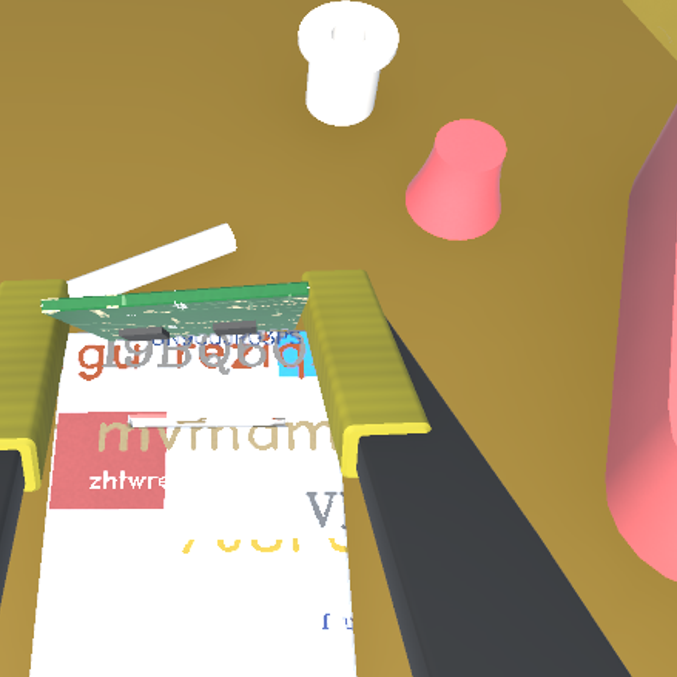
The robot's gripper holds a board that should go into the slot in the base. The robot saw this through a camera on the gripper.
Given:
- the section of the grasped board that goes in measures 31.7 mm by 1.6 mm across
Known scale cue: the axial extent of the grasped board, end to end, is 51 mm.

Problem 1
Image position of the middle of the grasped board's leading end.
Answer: (202, 331)

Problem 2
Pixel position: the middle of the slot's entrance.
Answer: (207, 420)

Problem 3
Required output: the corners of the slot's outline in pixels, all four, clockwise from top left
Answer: (130, 416), (285, 415), (285, 424), (130, 425)

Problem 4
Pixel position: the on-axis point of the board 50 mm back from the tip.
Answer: (175, 297)

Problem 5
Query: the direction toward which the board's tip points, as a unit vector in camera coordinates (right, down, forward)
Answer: [0.03, 0.09, 1.00]

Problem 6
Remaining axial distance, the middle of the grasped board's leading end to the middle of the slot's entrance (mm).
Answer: 37.8 mm

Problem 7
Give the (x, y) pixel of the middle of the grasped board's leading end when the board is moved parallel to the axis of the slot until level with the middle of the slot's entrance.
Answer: (208, 425)

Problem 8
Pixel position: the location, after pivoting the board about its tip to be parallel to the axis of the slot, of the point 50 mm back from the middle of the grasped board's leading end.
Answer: (189, 127)

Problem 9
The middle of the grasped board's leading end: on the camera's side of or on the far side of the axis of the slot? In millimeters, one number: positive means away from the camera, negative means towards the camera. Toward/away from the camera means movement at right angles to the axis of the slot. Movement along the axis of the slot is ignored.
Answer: -1.0

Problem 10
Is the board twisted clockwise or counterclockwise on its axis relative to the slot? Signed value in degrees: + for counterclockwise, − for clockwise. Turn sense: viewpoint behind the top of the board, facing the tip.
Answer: 3

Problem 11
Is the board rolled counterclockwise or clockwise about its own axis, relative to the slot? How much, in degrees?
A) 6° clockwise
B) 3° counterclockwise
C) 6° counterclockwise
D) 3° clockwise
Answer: B

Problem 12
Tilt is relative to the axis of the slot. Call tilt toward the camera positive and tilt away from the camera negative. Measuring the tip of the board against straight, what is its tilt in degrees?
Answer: -26°

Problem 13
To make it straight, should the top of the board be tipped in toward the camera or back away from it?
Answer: It should be tipped 26 degrees back away from the camera.

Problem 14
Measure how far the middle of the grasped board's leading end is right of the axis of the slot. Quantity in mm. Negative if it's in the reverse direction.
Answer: 0.0
